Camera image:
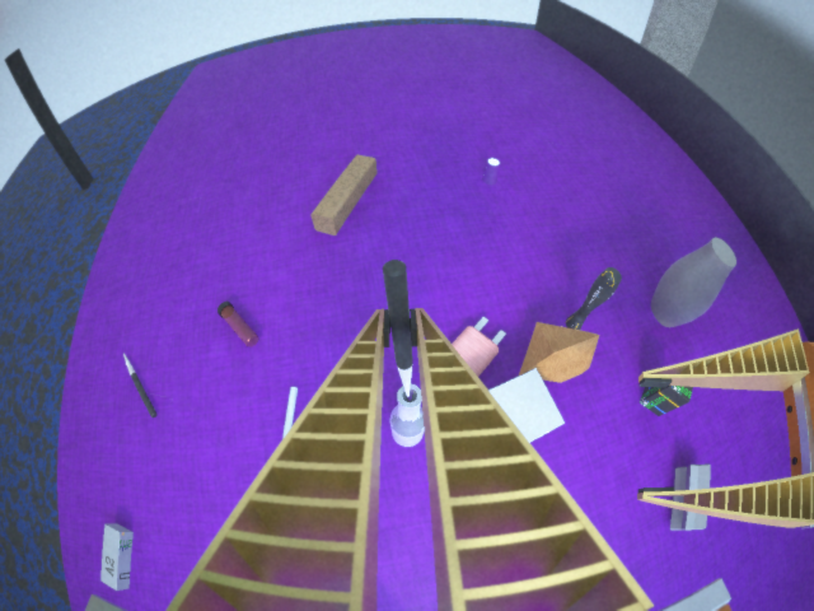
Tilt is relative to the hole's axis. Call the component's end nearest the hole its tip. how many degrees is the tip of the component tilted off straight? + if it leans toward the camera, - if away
+9°

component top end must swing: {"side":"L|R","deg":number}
{"side":"R","deg":4}

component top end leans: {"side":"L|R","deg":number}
{"side":"L","deg":4}
